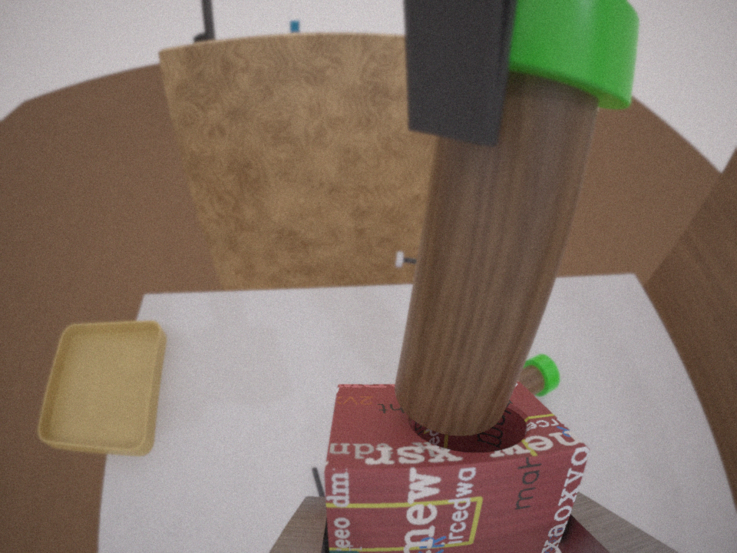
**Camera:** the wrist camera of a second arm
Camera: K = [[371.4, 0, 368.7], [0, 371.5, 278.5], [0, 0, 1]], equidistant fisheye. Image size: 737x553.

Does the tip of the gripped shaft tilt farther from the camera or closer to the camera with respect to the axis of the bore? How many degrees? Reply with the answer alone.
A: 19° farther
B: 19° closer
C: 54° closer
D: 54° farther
A

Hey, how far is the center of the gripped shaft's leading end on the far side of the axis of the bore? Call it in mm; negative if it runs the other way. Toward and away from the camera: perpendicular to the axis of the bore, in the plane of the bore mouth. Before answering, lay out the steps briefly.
Tip at [450, 392], bore at [470, 419]
Gap along the axis ≈ 6.3 mm
Pushed straight in, it lands at [449, 413]
Its miss has a component of 5.0 px farther from the camera
Scale that way ≈ 1.68 px/mm
Offset = 5.0 / 1.68 = 3.0 mm
So: +3.0

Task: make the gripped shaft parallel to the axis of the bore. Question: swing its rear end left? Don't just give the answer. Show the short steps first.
Tip at [450, 392]
50 mm back along its center line: [500, 207]
If it were straight, that would be at [458, 198]
The difference has a component of 39.7 px right
At about 4.41 px/mm, that's 39.7 / 4.41 = 9.0 mm
Its rear end leans asin(9.0 / 50) = 10° that way, so its tip points left
So: Yes

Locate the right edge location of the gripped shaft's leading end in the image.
[504, 402]

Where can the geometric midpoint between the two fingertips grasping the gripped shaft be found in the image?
[513, 143]

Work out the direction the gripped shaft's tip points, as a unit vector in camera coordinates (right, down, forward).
[-0.10, 0.89, 0.45]

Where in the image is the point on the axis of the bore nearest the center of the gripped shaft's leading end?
[472, 398]

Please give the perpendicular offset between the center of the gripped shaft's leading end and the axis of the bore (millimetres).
6.5 mm
